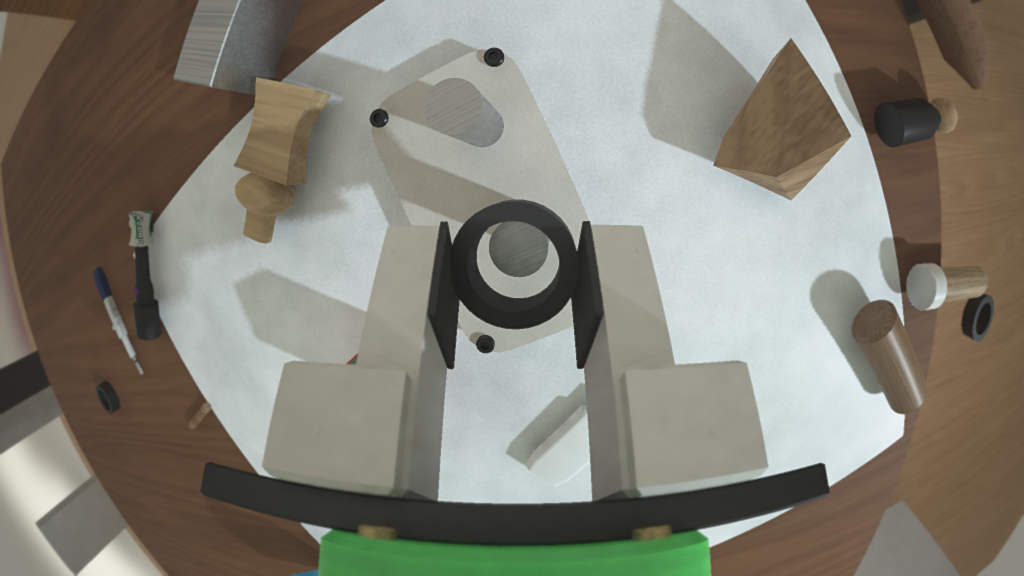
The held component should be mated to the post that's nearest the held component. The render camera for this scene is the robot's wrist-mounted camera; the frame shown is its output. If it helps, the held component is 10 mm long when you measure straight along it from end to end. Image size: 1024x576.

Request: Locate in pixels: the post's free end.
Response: (518, 248)
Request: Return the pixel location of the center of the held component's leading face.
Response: (517, 258)
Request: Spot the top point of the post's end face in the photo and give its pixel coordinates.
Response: (518, 218)
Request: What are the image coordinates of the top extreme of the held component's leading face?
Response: (517, 199)
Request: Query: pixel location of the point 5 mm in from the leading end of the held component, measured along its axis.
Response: (515, 262)
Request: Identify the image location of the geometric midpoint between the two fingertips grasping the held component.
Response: (515, 257)
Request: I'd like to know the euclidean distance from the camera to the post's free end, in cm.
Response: 9.0 cm
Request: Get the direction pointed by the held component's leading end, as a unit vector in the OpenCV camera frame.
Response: [0.12, -0.26, 0.96]
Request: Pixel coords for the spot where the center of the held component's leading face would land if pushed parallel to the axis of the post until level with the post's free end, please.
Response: (518, 257)
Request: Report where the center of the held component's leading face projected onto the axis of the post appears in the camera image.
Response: (517, 249)
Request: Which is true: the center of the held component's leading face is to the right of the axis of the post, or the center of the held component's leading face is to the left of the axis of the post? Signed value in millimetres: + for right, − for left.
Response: 0.0
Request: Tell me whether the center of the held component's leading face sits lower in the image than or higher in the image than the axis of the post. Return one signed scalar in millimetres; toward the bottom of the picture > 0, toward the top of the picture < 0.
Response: 2.0
